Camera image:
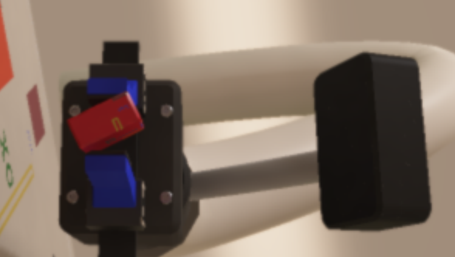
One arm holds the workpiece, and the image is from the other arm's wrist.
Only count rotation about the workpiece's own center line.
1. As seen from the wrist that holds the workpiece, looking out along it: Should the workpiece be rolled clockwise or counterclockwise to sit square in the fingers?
counterclockwise
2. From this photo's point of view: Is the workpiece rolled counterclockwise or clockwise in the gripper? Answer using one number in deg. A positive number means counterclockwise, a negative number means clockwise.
27
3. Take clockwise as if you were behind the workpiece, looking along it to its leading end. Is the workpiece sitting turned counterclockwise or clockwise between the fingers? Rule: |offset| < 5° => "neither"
clockwise
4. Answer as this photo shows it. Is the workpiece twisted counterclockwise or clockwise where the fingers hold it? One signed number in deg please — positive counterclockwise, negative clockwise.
27
